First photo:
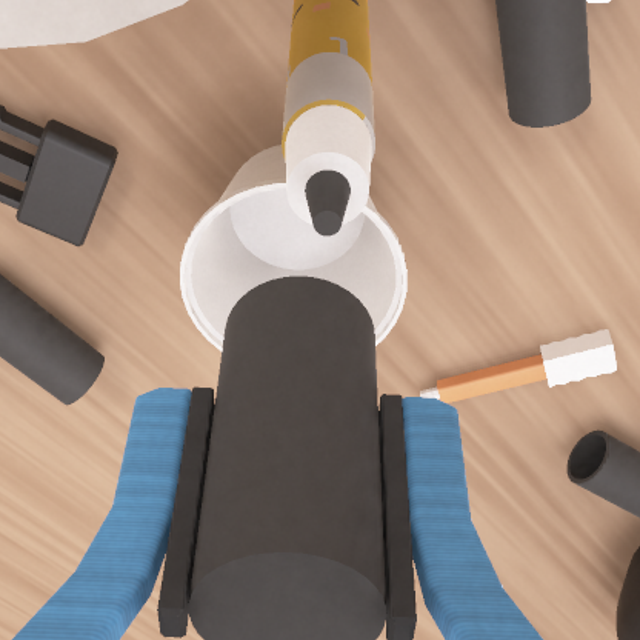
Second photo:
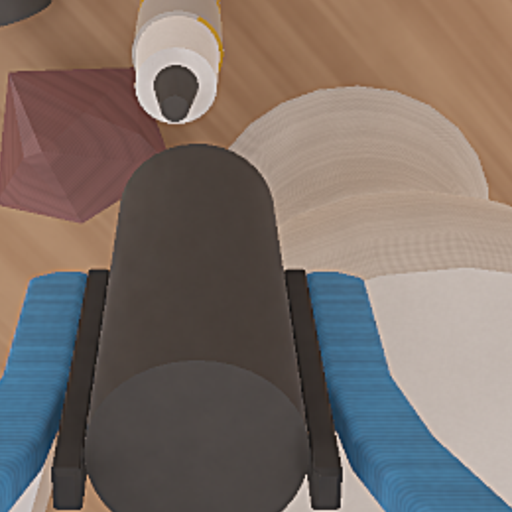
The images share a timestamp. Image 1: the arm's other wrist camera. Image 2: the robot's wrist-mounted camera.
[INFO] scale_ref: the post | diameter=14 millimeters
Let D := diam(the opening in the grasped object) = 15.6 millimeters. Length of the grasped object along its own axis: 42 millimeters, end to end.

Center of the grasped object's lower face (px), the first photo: (299, 338)
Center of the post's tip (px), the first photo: (327, 223)
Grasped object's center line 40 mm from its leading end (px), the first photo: (288, 598)
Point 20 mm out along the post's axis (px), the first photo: (326, 305)
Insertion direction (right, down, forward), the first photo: [0.03, -0.72, 0.69]
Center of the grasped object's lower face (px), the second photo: (196, 213)
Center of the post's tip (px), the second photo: (174, 109)
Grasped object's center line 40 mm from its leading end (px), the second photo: (196, 439)
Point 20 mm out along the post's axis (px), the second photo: (171, 169)
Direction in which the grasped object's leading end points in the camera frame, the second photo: [0.00, -0.35, 0.94]
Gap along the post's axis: 29.0 mm
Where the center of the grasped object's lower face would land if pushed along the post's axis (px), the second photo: (196, 118)
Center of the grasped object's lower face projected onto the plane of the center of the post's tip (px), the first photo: (305, 213)
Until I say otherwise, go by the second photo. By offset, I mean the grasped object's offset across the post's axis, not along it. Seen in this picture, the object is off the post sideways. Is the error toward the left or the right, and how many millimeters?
Toward the right, 3.3 mm
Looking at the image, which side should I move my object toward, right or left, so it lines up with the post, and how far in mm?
Left, 3.3 mm
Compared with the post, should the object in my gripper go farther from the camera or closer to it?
It should go closer to the camera.
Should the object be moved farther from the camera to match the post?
No
